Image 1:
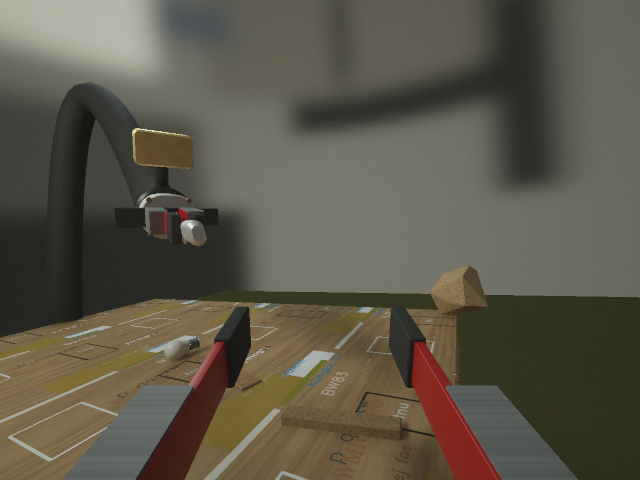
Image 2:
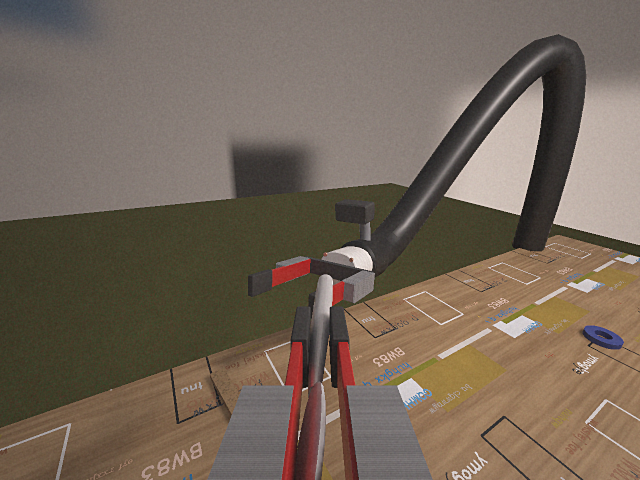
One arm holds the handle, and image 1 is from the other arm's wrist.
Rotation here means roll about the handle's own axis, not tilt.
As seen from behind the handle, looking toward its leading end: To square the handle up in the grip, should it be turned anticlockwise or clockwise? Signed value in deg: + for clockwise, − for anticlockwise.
-13.2

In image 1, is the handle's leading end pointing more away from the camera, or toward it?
Toward

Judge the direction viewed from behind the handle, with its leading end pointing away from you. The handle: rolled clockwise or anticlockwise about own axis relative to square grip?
Clockwise

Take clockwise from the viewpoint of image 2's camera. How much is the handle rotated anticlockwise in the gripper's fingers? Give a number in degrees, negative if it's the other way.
-13.2
